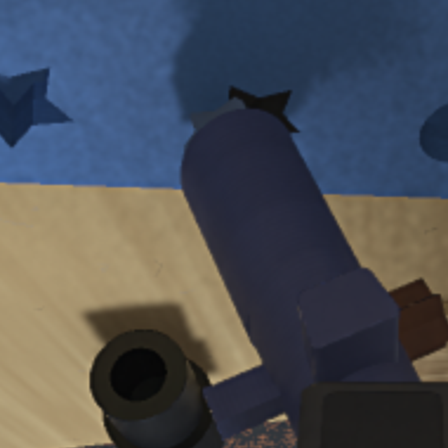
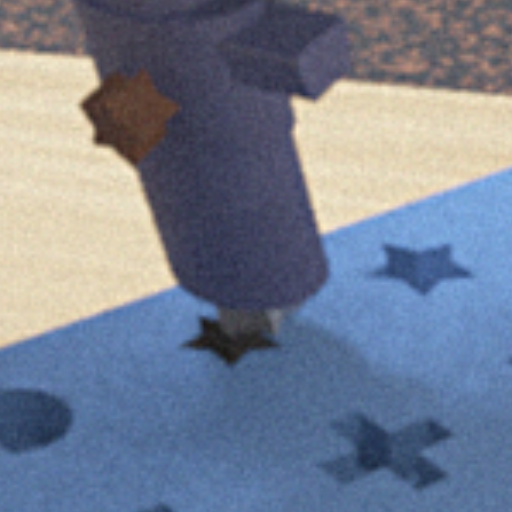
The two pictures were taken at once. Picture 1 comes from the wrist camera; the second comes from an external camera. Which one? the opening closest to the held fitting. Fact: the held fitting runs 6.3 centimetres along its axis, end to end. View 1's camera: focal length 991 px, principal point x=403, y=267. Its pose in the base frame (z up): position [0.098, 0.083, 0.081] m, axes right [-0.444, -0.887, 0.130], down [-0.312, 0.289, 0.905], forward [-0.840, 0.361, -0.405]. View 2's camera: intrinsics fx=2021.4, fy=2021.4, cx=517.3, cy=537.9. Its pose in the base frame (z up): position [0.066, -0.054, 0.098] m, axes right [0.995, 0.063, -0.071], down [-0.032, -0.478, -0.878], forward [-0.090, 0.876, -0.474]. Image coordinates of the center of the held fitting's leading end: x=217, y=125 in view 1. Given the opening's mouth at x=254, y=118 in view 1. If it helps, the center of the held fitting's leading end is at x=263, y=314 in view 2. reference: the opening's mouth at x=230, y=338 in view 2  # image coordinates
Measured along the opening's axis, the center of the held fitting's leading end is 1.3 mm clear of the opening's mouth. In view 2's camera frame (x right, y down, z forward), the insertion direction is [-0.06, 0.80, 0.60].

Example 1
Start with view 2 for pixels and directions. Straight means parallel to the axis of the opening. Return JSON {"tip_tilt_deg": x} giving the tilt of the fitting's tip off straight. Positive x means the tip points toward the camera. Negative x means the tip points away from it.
{"tip_tilt_deg": -9}

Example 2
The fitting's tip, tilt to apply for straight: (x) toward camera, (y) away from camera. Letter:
x

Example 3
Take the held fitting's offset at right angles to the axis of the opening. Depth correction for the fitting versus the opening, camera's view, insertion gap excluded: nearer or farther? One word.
nearer

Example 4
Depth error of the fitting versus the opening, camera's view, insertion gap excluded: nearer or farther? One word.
farther

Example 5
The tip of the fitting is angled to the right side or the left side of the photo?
It is angled to the right side.

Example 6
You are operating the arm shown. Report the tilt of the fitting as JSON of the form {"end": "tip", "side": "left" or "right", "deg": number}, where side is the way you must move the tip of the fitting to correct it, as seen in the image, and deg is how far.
{"end": "tip", "side": "left", "deg": 13}

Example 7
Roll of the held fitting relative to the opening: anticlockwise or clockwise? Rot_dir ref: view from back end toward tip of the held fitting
Anticlockwise

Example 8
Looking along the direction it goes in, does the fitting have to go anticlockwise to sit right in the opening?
No
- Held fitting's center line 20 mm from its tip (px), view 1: x=289, y=272
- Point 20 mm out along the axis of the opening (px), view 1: x=275, y=267
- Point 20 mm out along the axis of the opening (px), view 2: x=226, y=155
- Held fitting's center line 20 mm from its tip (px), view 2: x=214, y=154
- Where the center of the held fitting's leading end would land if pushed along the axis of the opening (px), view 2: x=263, y=325
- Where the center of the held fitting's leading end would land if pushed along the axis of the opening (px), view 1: x=216, y=116

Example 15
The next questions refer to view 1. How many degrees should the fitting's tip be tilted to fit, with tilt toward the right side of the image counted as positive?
15°

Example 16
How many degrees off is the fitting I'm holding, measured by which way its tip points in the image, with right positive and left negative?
-15°
